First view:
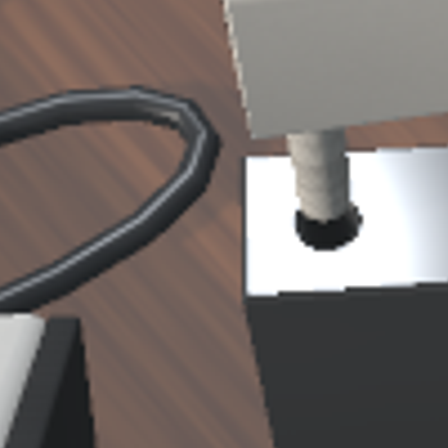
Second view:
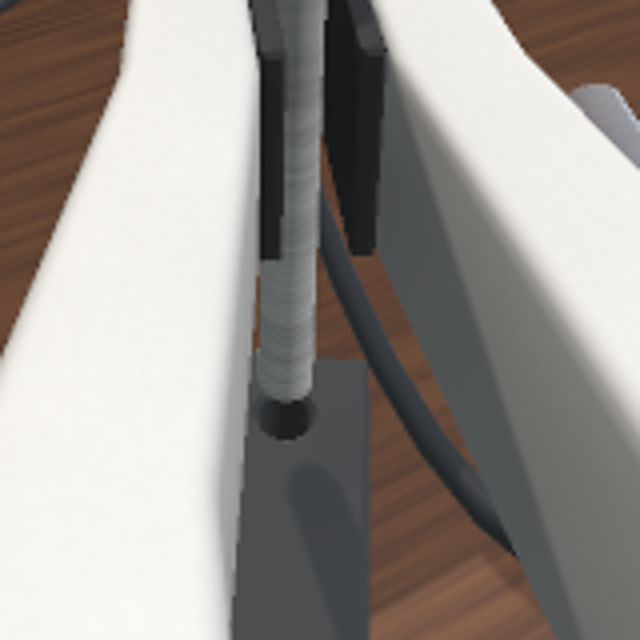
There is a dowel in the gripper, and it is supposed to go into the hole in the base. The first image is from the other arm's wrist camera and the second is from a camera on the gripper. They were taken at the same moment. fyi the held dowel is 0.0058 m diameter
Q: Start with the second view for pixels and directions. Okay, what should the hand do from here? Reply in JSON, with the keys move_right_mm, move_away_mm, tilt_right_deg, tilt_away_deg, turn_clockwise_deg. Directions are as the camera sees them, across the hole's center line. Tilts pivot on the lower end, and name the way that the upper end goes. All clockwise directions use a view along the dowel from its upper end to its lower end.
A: {"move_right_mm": 0.0, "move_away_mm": 0.0, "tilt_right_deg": 0, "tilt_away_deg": 0, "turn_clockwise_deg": 0}
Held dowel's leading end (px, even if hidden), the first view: [325, 200]
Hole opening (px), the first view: [327, 221]
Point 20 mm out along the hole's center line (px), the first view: [314, 116]
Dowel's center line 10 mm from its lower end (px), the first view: [318, 148]
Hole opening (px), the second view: [284, 413]
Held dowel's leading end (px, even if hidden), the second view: [285, 385]
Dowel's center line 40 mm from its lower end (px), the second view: [292, 75]
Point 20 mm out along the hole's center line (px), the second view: [288, 273]
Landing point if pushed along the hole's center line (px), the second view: [284, 413]
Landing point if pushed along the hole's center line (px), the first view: [327, 221]
